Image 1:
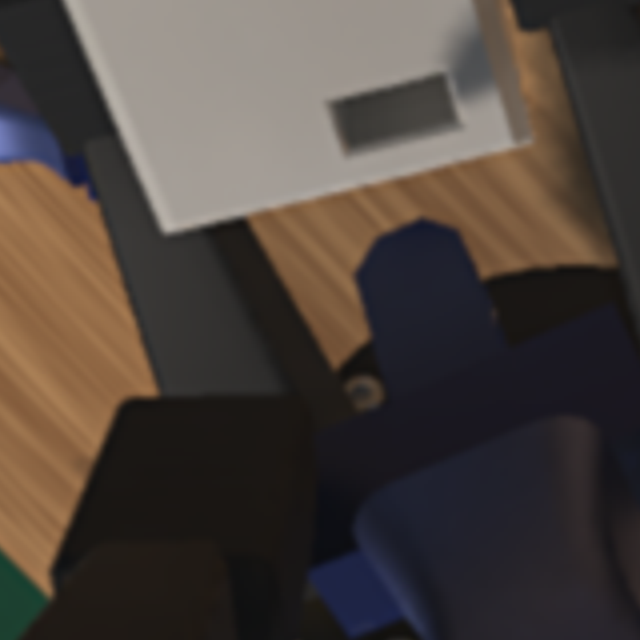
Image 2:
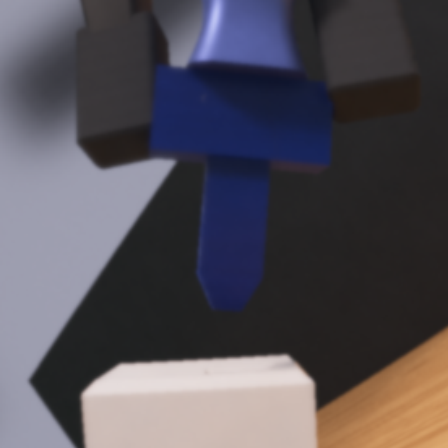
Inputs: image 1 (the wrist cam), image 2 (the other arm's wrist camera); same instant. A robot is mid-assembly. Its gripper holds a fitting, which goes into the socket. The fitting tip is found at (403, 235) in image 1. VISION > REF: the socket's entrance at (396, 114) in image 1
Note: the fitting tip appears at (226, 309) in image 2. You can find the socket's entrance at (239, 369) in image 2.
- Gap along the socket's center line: 7.3 mm
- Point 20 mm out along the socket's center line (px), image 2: (229, 202)
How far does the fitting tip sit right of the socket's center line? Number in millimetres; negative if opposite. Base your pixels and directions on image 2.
-1.1
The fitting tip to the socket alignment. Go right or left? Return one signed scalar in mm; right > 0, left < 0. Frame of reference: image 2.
1.1
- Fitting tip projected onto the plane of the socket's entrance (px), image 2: (230, 374)
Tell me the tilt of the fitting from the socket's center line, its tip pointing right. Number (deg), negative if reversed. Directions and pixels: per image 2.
-8
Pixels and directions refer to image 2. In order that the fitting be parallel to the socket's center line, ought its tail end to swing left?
Yes
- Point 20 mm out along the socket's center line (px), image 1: (420, 319)
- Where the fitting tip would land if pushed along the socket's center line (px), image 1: (395, 165)
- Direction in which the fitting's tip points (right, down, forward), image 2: [-0.08, 1.00, -0.02]
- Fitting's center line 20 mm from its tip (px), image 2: (239, 136)
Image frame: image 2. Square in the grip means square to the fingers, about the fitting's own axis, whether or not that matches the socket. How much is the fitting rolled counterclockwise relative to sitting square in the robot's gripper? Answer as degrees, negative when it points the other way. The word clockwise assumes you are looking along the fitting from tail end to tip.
17
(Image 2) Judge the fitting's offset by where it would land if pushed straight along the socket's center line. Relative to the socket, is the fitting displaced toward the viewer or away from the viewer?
Toward the viewer
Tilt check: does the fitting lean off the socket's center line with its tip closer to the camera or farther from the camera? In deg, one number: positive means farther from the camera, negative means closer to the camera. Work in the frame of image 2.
-1
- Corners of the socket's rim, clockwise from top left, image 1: (331, 103), (445, 74), (460, 124), (348, 152)
